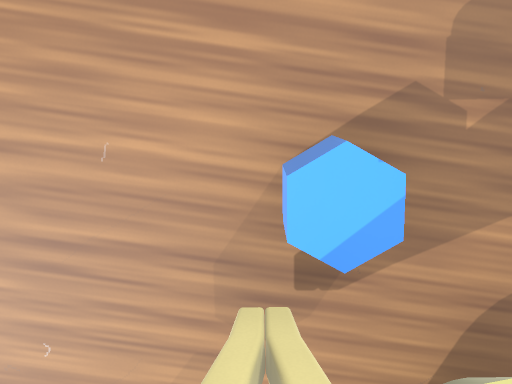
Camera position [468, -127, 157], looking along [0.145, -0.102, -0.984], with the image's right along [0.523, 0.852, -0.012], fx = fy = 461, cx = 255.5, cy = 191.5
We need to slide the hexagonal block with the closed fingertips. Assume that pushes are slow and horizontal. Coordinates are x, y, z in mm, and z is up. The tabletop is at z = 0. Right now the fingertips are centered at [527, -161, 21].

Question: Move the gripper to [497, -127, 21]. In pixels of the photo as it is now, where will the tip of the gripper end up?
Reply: [313, 192]

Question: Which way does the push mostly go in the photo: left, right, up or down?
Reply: up

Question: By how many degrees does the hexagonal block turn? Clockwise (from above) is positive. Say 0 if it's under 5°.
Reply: 25
